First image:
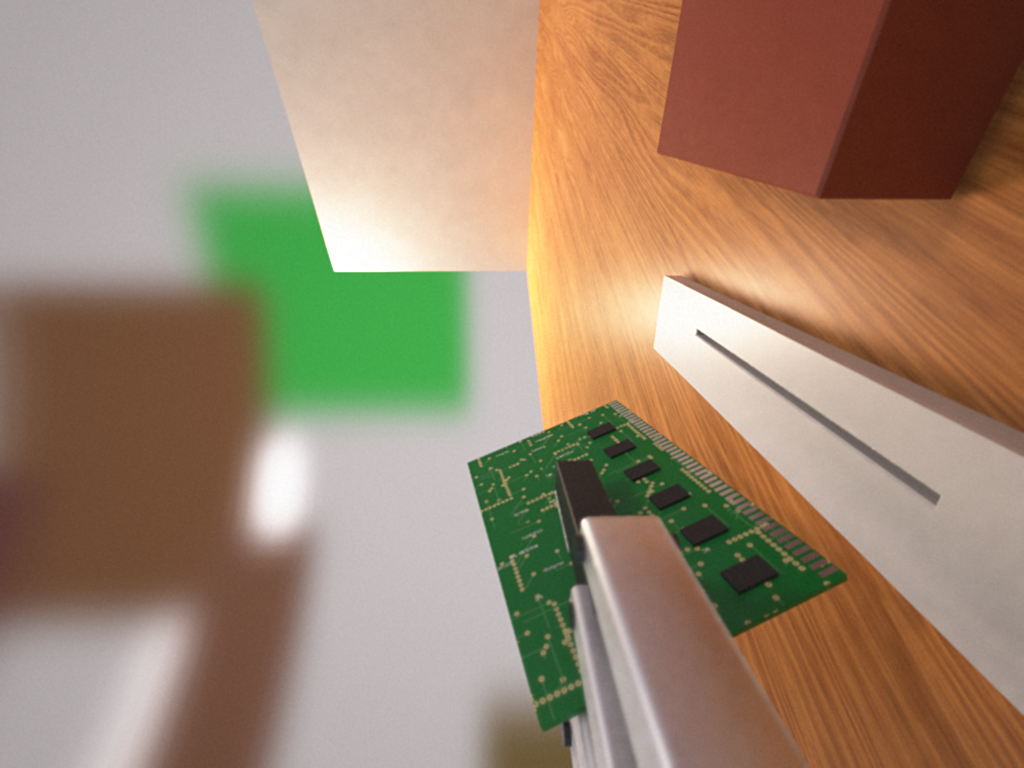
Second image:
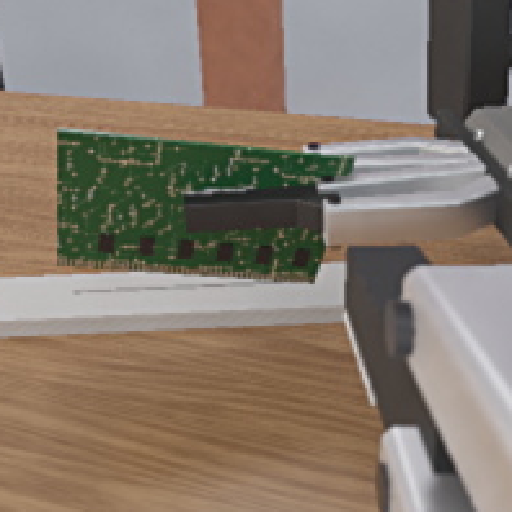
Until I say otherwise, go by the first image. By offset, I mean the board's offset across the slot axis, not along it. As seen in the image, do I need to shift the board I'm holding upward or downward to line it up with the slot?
upward

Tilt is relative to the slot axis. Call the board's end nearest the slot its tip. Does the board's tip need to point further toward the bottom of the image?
Yes

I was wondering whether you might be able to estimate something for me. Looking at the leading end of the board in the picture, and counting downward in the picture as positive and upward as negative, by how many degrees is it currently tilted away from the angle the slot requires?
-22°

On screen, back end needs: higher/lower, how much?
Higher, 22°

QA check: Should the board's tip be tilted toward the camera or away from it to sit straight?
The tip should be tilted 2° toward the camera.

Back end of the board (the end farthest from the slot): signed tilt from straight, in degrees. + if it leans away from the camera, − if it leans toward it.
-2°

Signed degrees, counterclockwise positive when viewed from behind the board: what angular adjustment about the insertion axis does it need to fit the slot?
-4

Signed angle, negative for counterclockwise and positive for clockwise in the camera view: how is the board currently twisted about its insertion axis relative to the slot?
-4°

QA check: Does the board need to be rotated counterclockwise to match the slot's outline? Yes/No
No

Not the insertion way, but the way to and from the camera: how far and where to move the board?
10 mm closer to the camera

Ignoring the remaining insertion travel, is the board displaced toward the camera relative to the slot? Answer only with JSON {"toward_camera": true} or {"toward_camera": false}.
{"toward_camera": false}
